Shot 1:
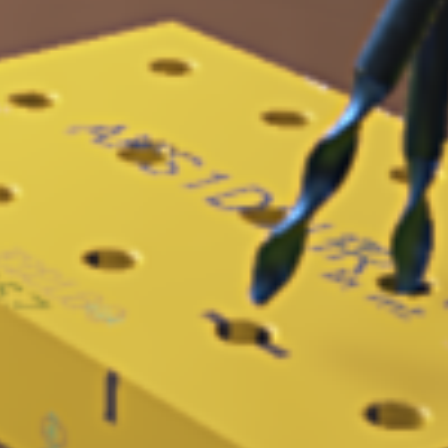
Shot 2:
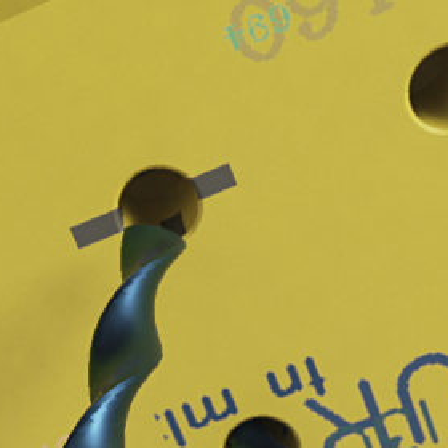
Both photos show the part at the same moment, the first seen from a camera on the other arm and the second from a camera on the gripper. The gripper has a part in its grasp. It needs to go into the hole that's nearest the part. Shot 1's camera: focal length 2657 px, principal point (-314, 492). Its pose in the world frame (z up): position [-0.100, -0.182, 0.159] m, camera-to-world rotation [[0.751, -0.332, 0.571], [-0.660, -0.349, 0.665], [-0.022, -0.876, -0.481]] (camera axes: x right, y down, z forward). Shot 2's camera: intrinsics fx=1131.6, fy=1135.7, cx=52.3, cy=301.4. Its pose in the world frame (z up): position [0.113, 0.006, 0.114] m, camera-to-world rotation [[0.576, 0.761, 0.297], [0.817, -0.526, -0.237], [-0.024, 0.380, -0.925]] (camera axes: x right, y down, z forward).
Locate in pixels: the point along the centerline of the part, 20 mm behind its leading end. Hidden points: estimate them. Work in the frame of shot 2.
(112, 406)
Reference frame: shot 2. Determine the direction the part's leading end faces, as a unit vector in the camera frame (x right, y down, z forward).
[0.22, -0.63, 0.75]
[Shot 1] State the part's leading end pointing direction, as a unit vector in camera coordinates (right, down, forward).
[-0.30, 0.75, 0.59]
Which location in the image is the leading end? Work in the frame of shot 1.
(257, 295)
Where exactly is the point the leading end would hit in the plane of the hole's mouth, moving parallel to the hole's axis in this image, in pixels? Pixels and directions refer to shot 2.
(151, 219)
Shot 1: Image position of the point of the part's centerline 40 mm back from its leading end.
(410, 11)
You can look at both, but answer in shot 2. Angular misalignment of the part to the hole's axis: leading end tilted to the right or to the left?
right
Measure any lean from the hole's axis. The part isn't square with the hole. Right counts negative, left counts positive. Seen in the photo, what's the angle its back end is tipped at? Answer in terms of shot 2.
15°
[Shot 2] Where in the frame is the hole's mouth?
(158, 208)
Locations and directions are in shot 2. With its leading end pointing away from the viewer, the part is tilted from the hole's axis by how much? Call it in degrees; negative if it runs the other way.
-15
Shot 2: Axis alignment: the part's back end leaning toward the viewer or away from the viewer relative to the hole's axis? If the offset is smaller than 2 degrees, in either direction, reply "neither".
away
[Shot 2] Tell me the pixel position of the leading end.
(155, 238)
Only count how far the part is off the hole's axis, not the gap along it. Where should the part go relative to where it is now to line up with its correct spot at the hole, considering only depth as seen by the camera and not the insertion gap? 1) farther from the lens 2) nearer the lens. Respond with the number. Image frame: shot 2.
2
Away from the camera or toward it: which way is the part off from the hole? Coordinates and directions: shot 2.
away
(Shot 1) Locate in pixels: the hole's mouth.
(244, 332)
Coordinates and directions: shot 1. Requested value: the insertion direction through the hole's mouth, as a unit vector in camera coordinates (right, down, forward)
[0.02, 0.88, 0.48]
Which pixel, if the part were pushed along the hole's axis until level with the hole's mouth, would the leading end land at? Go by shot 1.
(254, 333)
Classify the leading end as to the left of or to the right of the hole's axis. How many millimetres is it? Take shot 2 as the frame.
left, 0.7 mm
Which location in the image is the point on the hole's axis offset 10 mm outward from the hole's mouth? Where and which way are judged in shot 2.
(166, 247)
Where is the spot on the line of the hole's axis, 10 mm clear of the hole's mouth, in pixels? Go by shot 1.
(251, 256)
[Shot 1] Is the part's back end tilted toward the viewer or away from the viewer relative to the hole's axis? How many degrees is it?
toward, 5 degrees
